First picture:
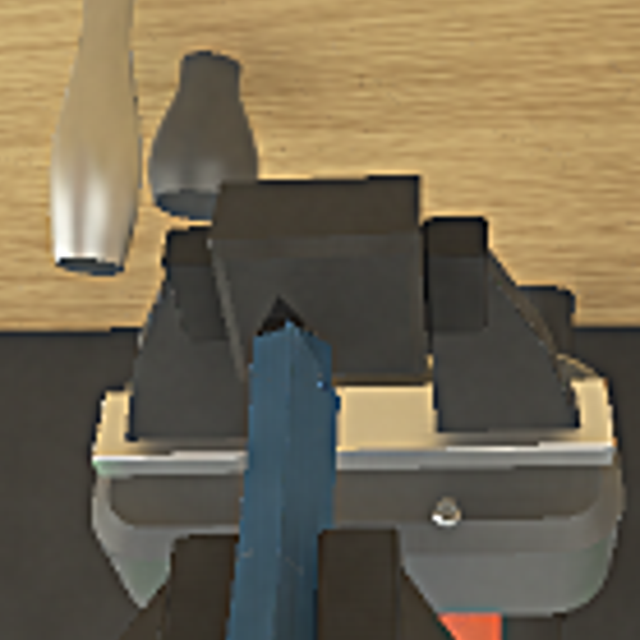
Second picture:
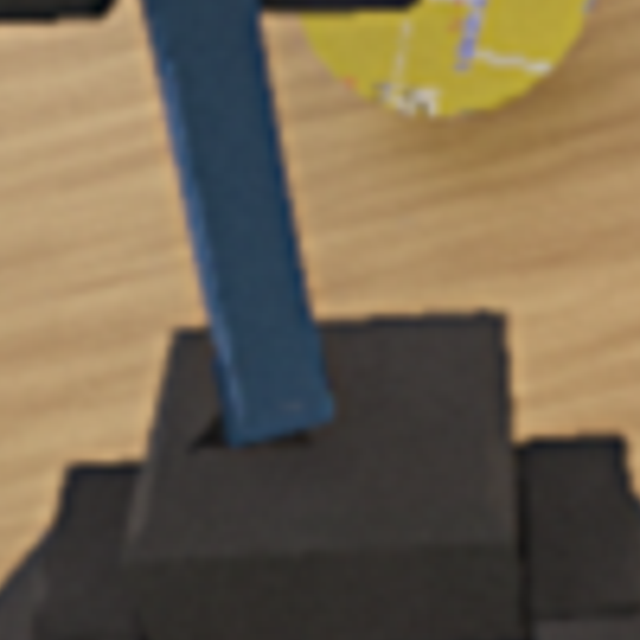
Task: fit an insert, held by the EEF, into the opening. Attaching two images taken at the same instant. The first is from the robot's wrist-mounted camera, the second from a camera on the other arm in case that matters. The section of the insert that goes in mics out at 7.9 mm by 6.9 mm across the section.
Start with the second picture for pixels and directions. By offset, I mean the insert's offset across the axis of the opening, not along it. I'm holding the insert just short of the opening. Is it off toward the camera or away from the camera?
It's off toward the camera.
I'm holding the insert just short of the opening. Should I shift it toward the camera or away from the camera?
I should shift it away from the camera.
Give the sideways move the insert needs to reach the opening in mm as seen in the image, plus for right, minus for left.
-1.8 mm
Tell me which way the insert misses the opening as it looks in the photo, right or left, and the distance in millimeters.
Right, 1.8 millimeters
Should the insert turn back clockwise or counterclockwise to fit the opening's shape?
clockwise
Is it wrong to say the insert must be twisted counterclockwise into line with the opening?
Yes
